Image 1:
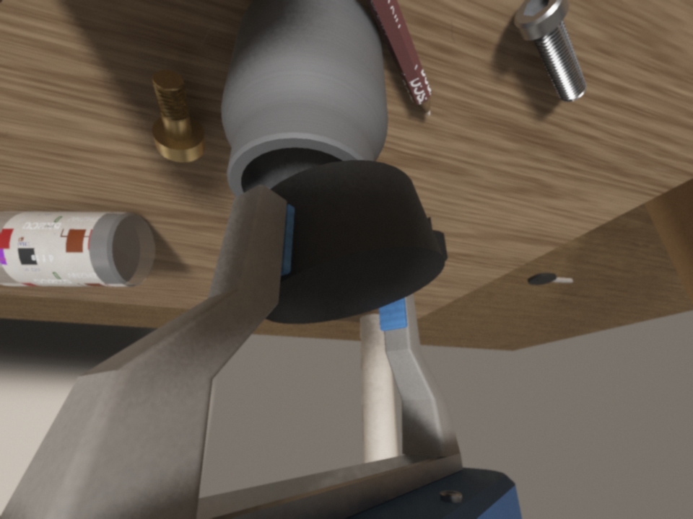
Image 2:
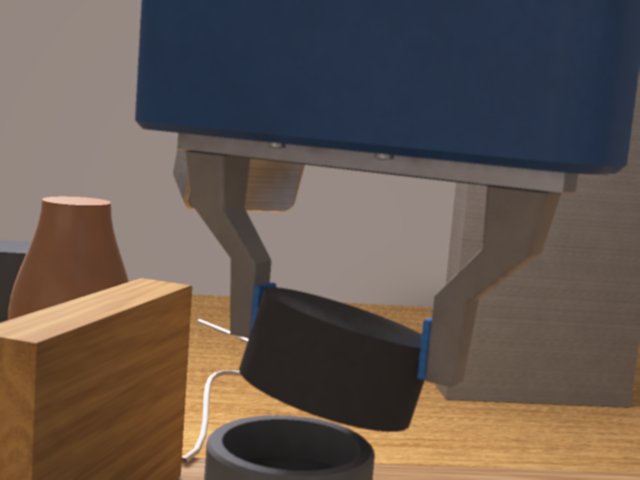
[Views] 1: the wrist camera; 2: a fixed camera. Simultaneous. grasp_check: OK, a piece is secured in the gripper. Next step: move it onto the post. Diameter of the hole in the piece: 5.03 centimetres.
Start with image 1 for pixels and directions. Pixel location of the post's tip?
(302, 191)
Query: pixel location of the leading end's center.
(333, 220)
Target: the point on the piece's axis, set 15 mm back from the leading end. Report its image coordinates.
(344, 261)
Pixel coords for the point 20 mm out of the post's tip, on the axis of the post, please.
(299, 243)
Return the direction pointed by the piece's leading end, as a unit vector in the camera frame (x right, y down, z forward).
[-0.24, -0.89, 0.39]
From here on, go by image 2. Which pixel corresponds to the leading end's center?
(324, 395)
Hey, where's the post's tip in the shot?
(291, 443)
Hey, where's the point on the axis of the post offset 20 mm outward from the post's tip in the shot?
(296, 377)
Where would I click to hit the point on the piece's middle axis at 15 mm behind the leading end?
(339, 348)
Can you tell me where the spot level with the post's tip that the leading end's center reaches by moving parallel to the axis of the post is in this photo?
(320, 437)
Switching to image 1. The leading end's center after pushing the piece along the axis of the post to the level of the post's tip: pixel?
(333, 187)
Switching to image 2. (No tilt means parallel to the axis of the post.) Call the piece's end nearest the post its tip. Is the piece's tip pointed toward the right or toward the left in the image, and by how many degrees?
Toward the left, 13°
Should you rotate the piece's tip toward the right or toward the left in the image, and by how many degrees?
Toward the right, 13°
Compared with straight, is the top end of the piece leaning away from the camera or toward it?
Away
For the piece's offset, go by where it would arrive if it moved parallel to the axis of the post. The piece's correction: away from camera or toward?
Toward the camera.
